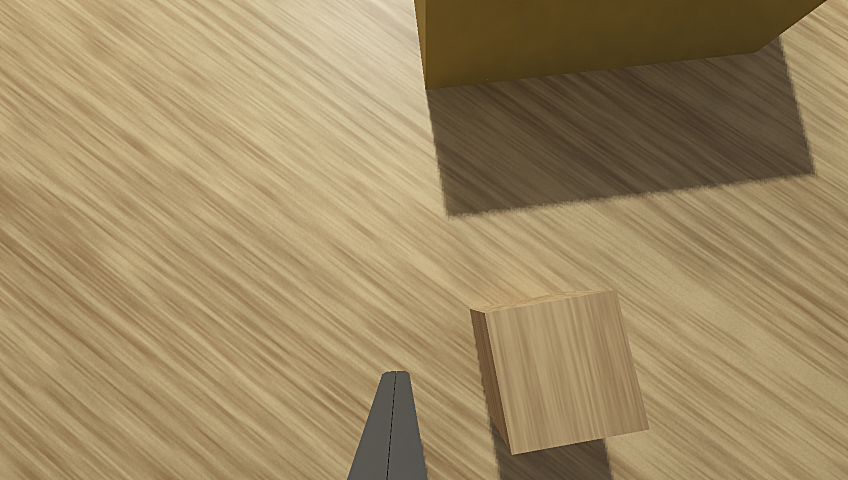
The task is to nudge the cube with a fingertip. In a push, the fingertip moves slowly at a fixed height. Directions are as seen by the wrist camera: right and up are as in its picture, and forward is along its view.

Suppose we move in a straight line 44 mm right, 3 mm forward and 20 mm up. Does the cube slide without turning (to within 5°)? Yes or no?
No
